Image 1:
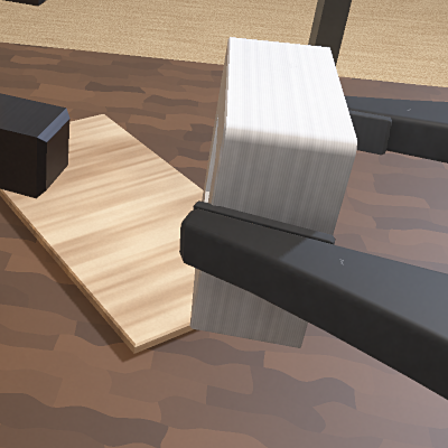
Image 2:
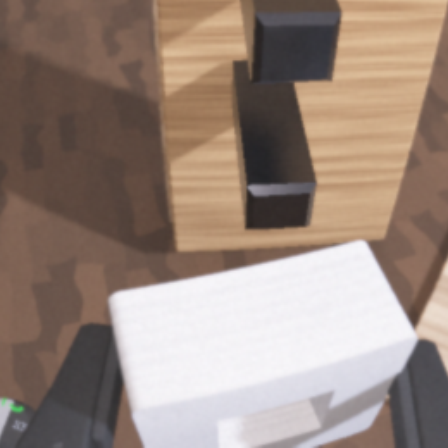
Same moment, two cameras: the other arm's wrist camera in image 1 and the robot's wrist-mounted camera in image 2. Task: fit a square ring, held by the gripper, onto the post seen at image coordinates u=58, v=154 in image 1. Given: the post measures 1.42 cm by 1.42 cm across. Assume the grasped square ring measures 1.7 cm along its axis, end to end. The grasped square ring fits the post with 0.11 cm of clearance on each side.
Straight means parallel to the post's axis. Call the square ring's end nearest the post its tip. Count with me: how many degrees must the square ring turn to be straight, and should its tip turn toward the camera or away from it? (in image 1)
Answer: 10 degrees, away from the camera.
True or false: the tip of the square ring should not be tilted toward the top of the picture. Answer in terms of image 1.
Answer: False
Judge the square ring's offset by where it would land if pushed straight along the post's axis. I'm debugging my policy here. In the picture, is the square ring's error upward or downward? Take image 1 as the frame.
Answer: Upward
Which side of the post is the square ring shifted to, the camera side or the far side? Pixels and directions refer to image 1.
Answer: The camera side, 15 mm.
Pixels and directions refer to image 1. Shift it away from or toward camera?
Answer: Away
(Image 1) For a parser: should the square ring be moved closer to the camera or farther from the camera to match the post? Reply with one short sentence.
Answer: It should be moved farther from the camera.
